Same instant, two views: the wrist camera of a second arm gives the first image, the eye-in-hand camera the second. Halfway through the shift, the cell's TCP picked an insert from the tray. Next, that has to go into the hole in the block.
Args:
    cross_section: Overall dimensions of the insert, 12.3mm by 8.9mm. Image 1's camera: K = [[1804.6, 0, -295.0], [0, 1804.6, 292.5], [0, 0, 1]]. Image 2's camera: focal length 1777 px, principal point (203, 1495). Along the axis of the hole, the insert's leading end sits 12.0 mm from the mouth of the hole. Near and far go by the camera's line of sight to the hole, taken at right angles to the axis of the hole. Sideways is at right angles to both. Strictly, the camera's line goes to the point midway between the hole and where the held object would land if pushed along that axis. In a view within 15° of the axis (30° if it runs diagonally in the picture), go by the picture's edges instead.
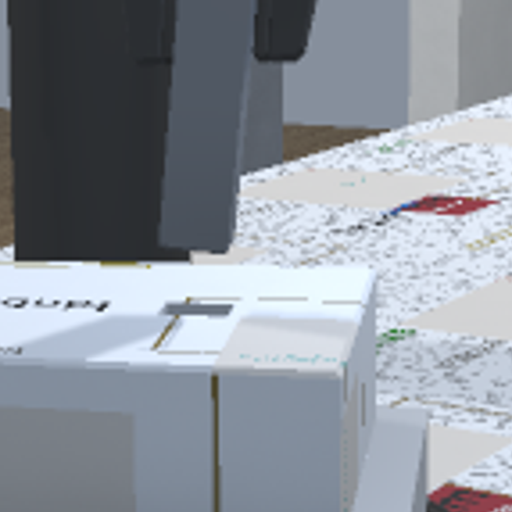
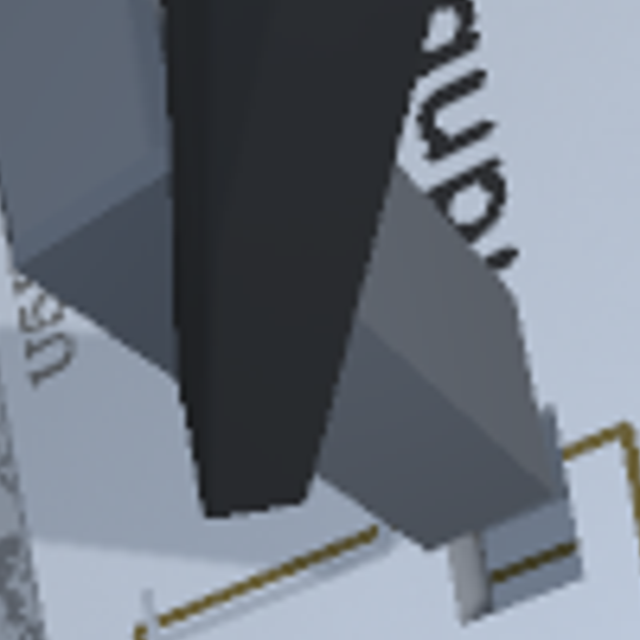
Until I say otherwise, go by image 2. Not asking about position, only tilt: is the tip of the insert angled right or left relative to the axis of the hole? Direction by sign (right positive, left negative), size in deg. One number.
7

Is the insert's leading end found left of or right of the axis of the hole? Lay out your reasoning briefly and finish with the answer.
Tip at (474, 430), hole at (506, 516)
Gap along the axis ≈ 12.0 mm
Pushed straight in, it lands at (521, 509)
Its miss has a component of 16.5 px right
Scale that way ≈ 15.37 px/mm
Offset = 16.5 / 15.37 = 1.1 mm
=> Right

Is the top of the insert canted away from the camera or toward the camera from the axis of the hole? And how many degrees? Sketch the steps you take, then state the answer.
Tip at (474, 430)
30 mm back along its center line: (266, 245)
If it were straight, that would be at (306, 150)
The difference has a component of 36.3 px toward the camera
At about 17.85 px/mm, that's 36.3 / 17.85 = 2.0 mm
Its top leans asin(2.0 / 30) = 4° that way, so its tip points away from the camera
=> Toward, 4°
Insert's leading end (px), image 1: (196, 245)
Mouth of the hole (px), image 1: (196, 309)
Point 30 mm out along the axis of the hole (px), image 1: (194, 149)
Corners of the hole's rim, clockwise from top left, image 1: (166, 302), (235, 304), (227, 316), (157, 314)
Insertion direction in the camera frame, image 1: [0.07, 0.97, 0.22]
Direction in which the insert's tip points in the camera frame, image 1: [0.01, 0.93, 0.35]
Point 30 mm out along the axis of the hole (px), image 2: (366, 290)
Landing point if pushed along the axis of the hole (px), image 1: (197, 307)

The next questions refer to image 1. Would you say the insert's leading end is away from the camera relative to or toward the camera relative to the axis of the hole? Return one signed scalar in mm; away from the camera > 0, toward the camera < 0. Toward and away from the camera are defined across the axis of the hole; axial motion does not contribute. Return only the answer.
1.1
